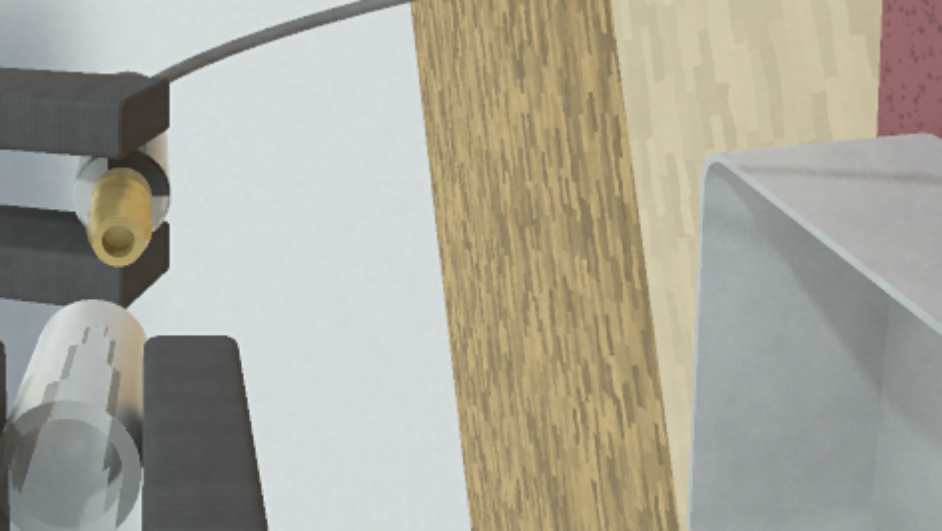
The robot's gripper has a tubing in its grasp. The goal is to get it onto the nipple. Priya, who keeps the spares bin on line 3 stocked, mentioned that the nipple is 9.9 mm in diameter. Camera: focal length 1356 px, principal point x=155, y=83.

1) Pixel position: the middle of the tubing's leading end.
x=93, y=354
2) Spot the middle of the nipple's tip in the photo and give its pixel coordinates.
x=118, y=241
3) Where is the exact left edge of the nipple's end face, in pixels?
x=92, y=239
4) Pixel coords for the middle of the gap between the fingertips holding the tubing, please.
x=76, y=448
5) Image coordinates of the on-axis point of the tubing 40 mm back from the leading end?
x=67, y=471
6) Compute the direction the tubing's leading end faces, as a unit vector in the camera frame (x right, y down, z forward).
[0.02, -0.07, 1.00]
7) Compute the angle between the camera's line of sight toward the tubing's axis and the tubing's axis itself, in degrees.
16°
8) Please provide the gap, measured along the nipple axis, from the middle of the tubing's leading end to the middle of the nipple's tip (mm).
36.9 mm
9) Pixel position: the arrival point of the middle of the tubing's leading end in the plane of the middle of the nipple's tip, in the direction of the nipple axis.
x=103, y=260
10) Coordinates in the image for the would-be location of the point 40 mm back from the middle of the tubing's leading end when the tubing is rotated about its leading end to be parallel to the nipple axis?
x=76, y=519
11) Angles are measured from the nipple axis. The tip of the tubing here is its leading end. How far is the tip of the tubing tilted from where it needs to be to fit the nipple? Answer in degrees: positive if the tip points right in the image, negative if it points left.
+2°
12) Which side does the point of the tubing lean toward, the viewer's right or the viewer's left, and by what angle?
The viewer's right, 2°
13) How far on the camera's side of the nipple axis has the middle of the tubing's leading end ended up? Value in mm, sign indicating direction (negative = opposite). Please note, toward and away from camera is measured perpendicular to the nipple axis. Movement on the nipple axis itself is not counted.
-3.1
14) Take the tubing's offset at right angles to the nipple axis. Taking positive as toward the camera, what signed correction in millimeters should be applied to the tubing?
+3.1 mm
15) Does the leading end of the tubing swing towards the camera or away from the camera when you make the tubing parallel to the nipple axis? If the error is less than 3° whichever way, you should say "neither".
towards
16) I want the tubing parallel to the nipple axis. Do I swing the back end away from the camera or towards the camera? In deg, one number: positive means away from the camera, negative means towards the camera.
6
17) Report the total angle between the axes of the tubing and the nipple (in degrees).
7°
